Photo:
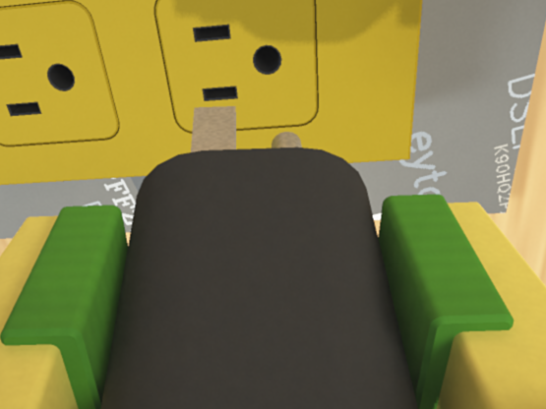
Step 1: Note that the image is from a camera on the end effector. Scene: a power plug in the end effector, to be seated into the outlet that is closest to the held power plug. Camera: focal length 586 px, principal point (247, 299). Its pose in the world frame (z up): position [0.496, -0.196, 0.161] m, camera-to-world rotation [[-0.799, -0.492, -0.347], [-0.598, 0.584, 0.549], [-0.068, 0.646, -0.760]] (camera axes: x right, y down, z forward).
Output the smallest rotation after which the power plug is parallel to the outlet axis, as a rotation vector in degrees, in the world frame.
[4, 9, 0]
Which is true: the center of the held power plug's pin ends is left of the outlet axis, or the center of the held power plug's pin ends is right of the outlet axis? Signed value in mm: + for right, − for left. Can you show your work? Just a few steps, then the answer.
Tip at (249, 143), outlet at (239, 62)
Gap along the axis ≈ 39.2 mm
Pushed straight in, it lands at (261, 62)
Its miss has a component of 21.6 px right
Scale that way ≈ 4.71 px/mm
Offset = 21.6 / 4.71 = 4.6 mm
Answer: 4.6
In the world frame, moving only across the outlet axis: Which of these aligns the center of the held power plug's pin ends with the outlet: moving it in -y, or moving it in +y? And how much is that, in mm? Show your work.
Move right ≈ -4.6 mm, along [-0.90, -0.44, 0.00]
Move away from the camera ≈ 1.0 mm, along [-0.44, 0.90, 0.00]
y: -4.6 × -0.44 + 1.0 × 0.9 = 2.9 mm
Answer: +y, 2.9 mm
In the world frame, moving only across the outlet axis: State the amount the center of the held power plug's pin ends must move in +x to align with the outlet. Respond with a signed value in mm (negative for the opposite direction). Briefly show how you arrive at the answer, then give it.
Move right ≈ -4.6 mm, along [-0.90, -0.44, 0.00]
Move away from the camera ≈ 1.0 mm, along [-0.44, 0.90, 0.00]
x: -4.6 × -0.9 + 1.0 × -0.44 = 3.7 mm
Answer: 3.7
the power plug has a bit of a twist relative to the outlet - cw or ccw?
cw
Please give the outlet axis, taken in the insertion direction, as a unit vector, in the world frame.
[0.00, 0.00, -1.00]
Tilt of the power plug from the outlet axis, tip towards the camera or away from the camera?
towards
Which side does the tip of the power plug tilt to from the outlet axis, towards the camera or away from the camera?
towards
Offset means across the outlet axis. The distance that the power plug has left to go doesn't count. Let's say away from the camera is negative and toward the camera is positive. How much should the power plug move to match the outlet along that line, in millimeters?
-1.0 mm
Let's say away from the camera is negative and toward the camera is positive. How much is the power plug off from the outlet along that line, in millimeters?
+1.0 mm
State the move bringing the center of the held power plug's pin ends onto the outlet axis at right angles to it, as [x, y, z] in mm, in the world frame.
[3.7, 2.9, 0.0]
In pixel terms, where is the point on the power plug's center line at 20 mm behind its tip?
(252, 227)
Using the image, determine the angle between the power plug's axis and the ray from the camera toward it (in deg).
35°
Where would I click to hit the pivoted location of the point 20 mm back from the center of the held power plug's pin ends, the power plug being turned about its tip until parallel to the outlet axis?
(240, 209)
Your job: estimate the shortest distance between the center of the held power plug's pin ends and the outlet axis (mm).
4.7 mm
